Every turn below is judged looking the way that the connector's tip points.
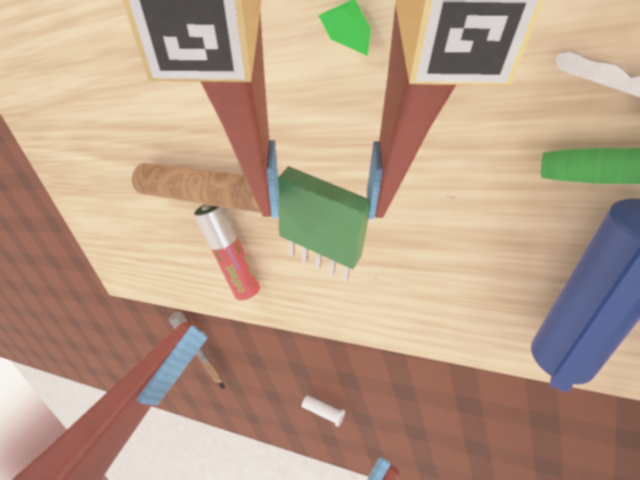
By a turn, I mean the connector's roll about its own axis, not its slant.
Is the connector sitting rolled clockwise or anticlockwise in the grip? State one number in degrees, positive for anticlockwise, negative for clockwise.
-28
